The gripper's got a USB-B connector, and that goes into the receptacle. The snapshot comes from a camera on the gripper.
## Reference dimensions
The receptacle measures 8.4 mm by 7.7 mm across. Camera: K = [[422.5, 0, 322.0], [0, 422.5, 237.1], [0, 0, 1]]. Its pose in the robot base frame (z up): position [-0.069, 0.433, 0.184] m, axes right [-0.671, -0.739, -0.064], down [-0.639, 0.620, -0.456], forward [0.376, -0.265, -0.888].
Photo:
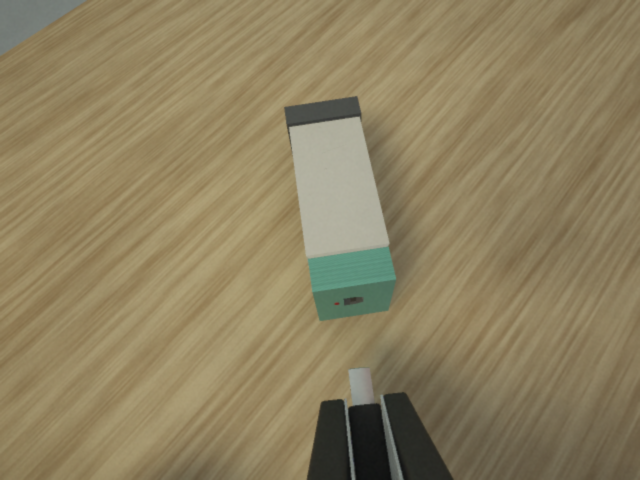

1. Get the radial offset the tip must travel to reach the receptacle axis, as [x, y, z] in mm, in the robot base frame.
[-1.6, -2.3, -6.5]
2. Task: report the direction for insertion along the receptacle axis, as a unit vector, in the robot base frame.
[0.82, -0.57, 0.00]
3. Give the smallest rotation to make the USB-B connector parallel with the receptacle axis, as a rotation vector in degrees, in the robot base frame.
[-1, -1, 2]
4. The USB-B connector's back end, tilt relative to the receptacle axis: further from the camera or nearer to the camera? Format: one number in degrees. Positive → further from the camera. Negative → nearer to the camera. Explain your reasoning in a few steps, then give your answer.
If it were straight, the USB-B connector would be seen about 81° from end-on
It's seen about 79° from end-on
Its back end leans 81 - 79 = 2° nearer to the camera, so its tip points further from the camera
Final answer: -2
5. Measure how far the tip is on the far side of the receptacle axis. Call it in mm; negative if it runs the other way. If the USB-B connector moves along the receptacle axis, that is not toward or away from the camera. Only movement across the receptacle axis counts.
-6.7
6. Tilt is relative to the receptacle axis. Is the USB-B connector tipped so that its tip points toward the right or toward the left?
Its tip points toward the right.
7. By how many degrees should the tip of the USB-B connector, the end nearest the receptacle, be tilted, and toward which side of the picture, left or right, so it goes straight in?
2° to the left
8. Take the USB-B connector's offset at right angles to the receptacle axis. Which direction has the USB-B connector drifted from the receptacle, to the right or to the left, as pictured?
It has drifted to the left.
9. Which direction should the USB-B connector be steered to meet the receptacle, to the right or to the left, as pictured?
It should be steered to the right.
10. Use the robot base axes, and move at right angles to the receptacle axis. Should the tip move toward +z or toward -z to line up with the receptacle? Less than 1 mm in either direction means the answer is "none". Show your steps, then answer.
Move to the right ≈ 2.5 mm, along [-0.56, -0.82, 0.05]
Move further from the camera ≈ 6.7 mm, along [-0.03, -0.04, -1.00]
z: 2.5 × 0.05 + 6.7 × -1.0 = -6.6 mm
Final answer: -z
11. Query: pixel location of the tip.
(358, 369)
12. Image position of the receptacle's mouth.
(353, 300)
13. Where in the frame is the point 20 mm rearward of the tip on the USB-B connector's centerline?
(367, 432)
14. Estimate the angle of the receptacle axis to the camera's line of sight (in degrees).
72
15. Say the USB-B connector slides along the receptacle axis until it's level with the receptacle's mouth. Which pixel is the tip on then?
(346, 296)
